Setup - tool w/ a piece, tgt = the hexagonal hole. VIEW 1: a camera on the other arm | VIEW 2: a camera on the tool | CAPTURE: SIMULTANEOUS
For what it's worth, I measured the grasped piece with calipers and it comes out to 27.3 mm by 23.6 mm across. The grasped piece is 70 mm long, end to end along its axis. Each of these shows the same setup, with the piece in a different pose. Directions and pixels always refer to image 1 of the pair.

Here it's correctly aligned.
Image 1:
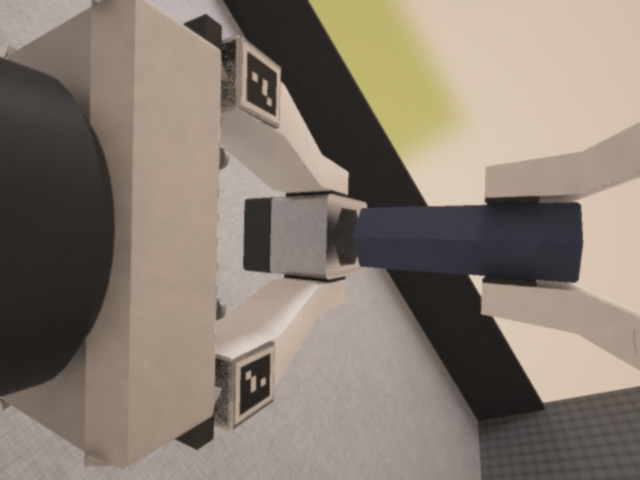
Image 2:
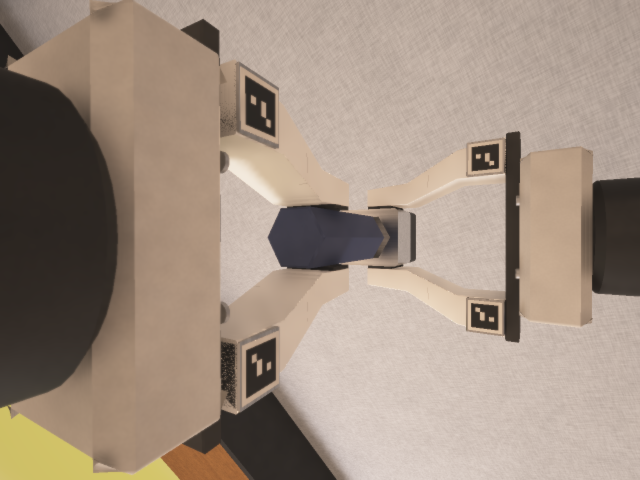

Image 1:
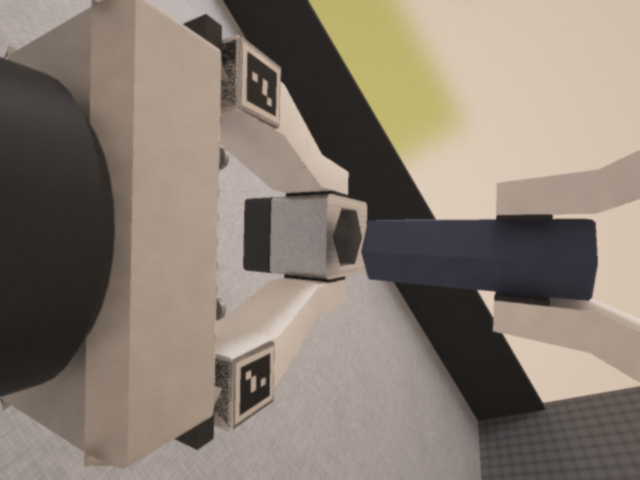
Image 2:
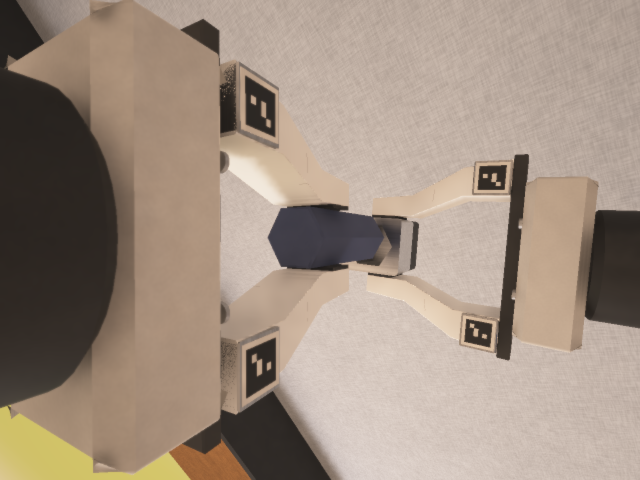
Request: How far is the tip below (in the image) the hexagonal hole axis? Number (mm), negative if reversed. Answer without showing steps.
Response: 4.5
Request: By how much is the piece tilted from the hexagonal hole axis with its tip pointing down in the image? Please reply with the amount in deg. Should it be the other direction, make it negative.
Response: 0
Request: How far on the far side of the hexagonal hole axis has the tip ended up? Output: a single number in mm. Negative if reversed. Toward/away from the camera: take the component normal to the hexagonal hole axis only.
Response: 0.5
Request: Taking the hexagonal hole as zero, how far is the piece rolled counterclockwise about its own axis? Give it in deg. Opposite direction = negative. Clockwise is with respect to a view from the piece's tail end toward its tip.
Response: 4
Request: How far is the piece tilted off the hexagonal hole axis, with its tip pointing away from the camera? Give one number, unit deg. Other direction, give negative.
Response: 0
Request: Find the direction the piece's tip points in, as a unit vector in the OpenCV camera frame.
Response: [-0.85, -0.03, 0.53]

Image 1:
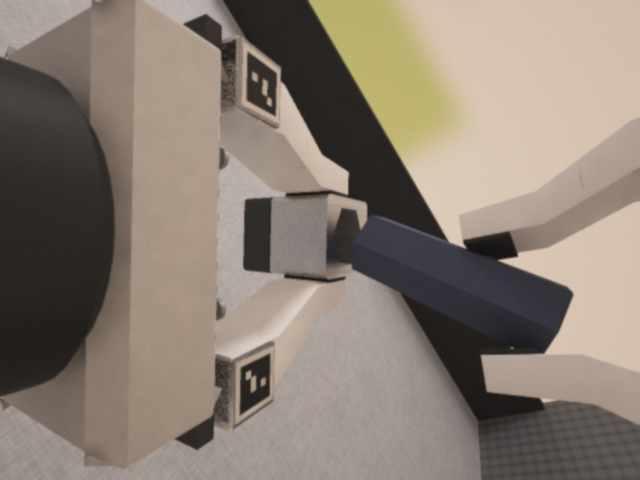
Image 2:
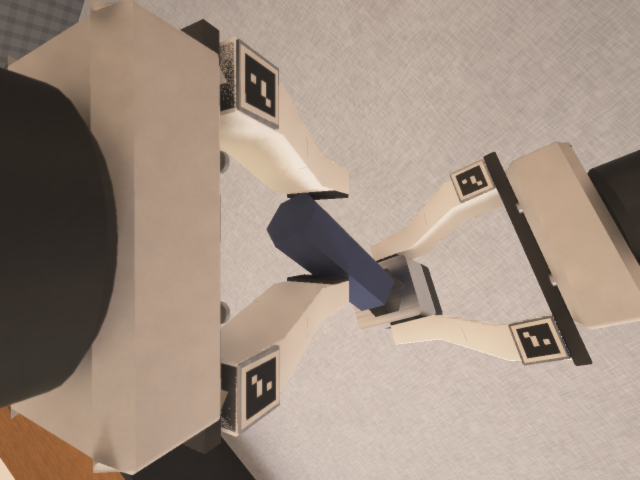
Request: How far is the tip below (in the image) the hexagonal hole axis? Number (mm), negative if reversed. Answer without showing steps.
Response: 1.8
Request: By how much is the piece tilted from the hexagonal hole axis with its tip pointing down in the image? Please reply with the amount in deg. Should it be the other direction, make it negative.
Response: -20
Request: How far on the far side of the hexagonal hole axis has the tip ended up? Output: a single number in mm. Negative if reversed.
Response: 1.5
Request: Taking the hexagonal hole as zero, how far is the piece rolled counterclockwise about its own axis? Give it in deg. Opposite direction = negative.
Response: -1
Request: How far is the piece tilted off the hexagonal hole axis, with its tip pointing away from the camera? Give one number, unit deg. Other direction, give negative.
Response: 0
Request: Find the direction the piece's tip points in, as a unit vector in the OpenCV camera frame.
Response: [-0.79, -0.37, 0.50]

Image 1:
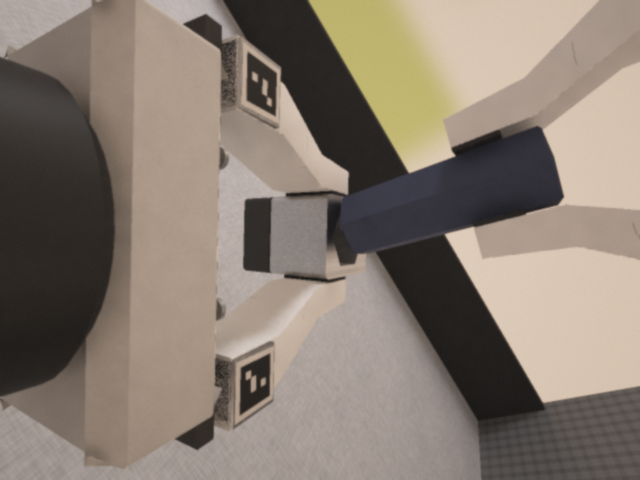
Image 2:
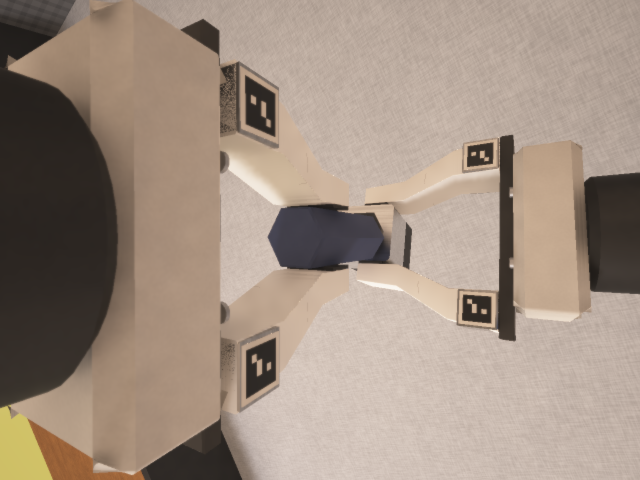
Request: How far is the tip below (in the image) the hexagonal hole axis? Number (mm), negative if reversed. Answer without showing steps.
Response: -4.3
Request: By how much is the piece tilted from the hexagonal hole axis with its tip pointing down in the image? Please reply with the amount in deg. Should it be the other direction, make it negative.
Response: 16
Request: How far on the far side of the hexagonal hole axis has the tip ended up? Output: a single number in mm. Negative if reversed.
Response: -2.5
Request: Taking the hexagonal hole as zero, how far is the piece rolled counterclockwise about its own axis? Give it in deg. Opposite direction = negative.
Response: -1
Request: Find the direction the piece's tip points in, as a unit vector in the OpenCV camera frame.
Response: [-0.82, 0.25, 0.52]

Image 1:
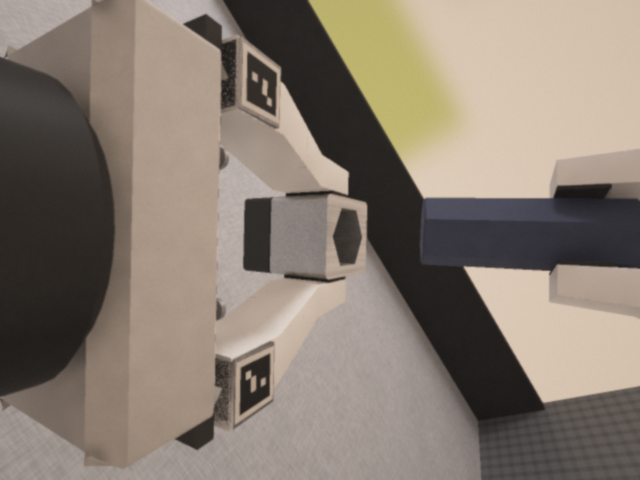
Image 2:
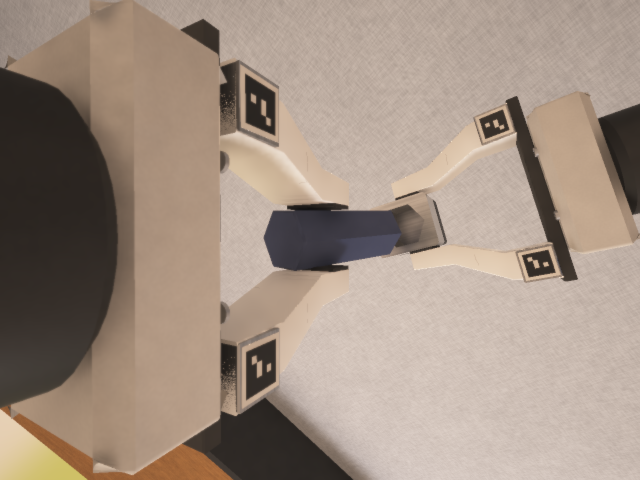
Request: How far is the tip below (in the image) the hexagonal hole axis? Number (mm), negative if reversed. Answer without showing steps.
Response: -2.8
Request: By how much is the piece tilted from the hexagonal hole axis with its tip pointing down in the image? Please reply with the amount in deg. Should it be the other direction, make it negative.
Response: -1
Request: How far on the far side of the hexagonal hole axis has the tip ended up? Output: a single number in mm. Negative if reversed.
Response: 6.0
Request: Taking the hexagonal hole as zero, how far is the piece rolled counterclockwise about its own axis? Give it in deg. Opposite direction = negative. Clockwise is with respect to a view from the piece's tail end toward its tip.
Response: -19
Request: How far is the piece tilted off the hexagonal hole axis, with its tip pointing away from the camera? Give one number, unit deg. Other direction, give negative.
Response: -17
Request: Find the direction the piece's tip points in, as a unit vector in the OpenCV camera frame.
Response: [-0.97, -0.04, 0.25]
